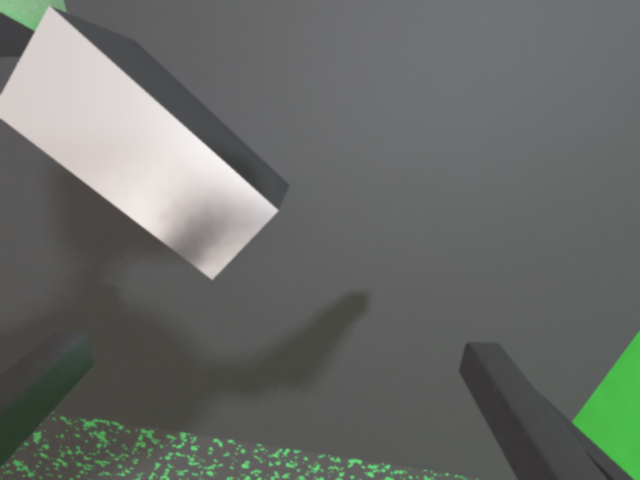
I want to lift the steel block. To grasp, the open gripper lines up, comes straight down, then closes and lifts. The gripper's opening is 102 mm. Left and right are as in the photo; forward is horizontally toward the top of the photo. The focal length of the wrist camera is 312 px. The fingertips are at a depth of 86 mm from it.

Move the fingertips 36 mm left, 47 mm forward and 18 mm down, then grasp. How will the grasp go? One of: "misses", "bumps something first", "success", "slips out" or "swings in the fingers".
misses

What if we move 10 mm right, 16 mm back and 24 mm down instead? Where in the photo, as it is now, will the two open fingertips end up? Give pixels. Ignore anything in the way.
(175, 338) and (453, 344)
